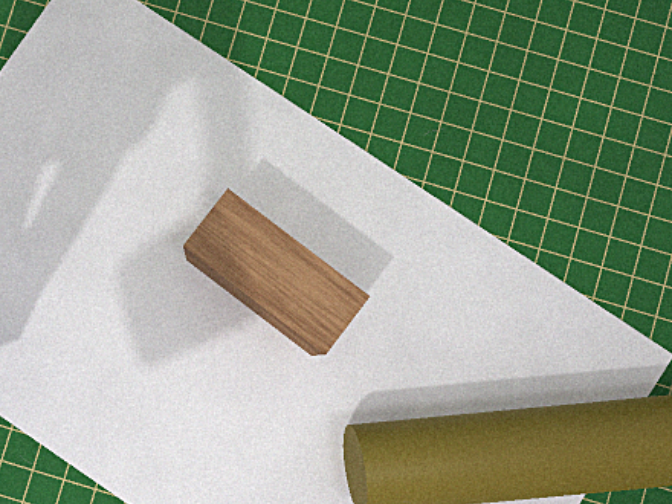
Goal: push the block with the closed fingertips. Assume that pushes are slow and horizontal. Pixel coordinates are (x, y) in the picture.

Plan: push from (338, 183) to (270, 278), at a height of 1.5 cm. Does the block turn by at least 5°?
No
